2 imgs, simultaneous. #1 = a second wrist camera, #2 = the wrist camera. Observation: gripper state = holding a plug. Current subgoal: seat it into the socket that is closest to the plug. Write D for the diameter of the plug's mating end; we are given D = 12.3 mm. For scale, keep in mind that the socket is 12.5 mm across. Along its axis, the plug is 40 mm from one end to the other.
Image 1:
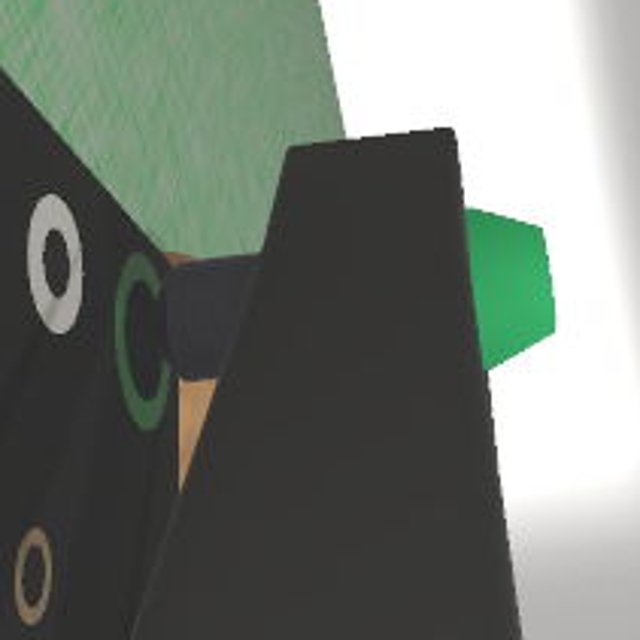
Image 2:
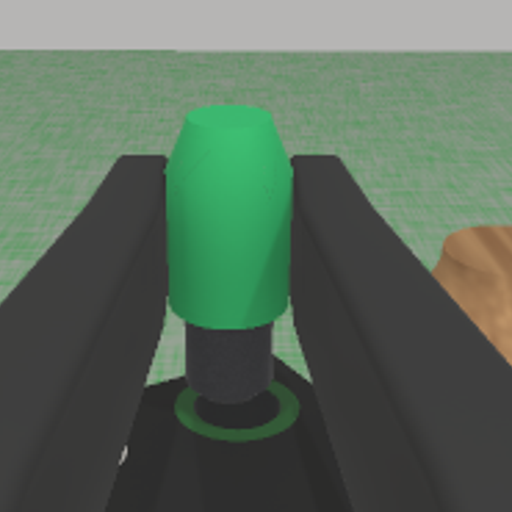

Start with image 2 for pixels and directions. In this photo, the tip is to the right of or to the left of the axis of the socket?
Left
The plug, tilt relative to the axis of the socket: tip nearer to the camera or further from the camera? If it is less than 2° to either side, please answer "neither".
Further
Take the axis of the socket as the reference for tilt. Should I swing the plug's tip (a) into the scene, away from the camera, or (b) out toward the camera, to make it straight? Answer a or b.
b
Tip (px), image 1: (168, 323)
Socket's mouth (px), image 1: (144, 339)
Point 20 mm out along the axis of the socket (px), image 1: (333, 310)
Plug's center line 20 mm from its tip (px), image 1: (357, 301)
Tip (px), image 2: (229, 386)
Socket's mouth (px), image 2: (237, 405)
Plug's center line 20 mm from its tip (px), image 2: (229, 260)
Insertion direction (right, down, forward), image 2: [0.00, 0.93, 0.37]
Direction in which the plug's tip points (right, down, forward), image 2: [0.00, 0.91, 0.41]
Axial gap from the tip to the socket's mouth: 0.003 m
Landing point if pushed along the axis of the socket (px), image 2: (228, 403)
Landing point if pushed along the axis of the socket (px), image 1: (142, 327)
